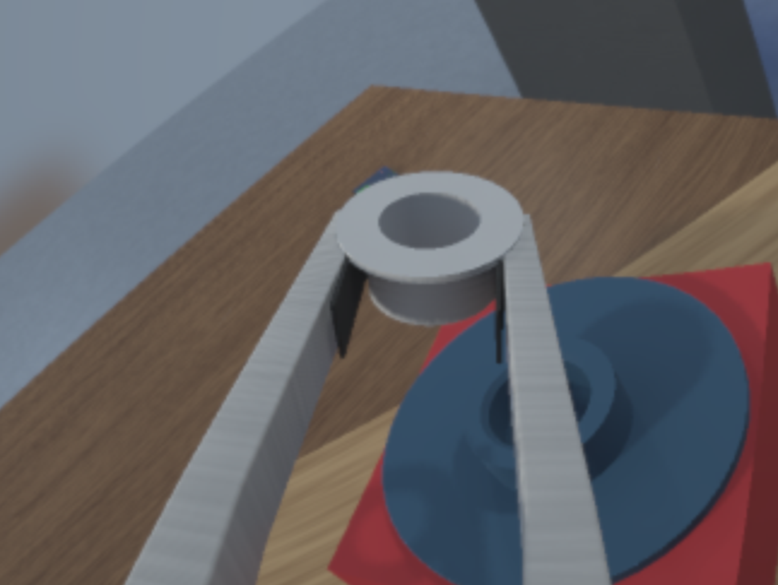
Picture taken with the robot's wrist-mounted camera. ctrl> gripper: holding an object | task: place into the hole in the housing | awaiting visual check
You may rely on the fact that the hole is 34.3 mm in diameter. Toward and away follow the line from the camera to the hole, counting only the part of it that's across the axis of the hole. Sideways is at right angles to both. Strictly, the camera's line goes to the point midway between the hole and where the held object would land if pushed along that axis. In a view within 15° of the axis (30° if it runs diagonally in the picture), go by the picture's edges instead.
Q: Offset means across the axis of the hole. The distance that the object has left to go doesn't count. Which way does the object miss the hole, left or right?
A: left
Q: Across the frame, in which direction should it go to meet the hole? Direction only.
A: right
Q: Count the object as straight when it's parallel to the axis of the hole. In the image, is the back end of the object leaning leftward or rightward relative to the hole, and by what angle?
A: Rightward, 23°
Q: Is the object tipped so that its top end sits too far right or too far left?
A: right
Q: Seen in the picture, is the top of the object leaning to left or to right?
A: right
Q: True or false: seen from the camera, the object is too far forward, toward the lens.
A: True
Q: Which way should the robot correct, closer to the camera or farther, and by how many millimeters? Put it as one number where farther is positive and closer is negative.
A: +3.1 mm
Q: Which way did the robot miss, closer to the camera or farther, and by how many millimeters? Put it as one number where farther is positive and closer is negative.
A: -3.1 mm
